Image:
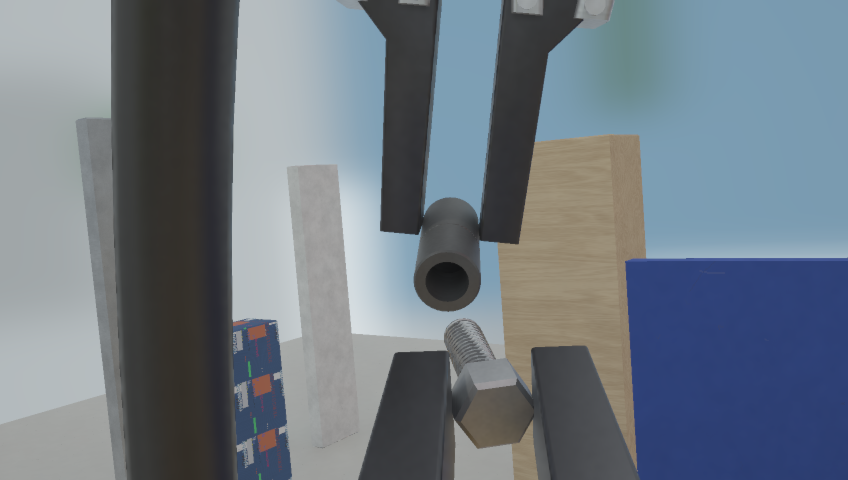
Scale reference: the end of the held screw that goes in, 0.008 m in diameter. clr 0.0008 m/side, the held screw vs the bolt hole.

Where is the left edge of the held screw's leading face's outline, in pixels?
(443, 335)
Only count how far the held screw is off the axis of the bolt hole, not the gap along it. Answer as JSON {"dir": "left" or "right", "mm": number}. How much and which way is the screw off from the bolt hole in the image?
{"dir": "right", "mm": 4}
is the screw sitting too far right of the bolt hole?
yes
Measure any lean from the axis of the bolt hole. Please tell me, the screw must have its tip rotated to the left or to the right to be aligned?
To the right.
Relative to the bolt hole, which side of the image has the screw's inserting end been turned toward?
Left
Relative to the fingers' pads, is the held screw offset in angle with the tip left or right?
Left
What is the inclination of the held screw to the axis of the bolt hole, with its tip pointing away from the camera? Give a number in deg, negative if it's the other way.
2
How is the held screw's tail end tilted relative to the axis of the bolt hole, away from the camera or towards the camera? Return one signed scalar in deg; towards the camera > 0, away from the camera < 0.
2
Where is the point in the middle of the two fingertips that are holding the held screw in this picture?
(492, 398)
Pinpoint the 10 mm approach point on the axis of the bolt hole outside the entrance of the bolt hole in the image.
(445, 301)
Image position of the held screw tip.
(462, 335)
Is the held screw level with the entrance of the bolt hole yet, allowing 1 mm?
No
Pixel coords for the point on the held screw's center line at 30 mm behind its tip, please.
(496, 413)
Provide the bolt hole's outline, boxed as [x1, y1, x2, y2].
[425, 261, 468, 301]
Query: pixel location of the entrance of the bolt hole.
(447, 282)
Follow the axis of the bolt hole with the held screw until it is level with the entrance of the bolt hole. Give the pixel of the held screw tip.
(462, 302)
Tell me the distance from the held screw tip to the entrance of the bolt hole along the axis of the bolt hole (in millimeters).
15 mm
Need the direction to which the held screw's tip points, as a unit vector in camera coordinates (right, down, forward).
[-0.14, -0.32, 0.94]
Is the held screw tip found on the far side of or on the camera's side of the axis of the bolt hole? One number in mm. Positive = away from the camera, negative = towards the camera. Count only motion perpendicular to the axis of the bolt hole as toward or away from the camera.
5
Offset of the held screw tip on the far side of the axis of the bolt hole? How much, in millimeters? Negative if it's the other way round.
5
